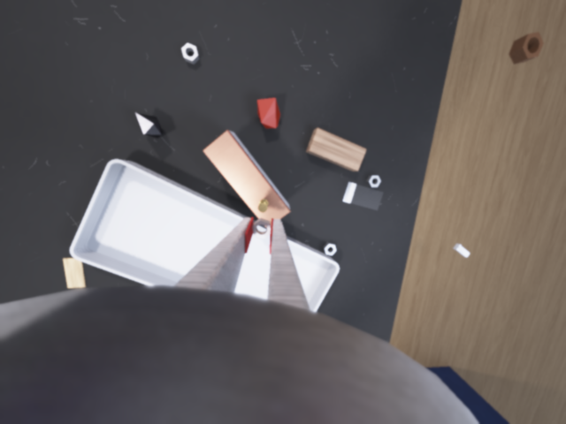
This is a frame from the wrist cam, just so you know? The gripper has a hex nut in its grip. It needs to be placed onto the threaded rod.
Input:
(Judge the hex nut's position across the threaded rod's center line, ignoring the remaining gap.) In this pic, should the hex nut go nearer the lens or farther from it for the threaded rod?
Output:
Nearer

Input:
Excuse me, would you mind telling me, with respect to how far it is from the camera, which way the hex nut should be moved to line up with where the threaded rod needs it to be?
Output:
Nearer the camera

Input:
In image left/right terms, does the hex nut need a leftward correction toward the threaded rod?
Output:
Yes

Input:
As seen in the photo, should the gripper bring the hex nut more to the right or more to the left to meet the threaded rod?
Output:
It should bring it more to the left.
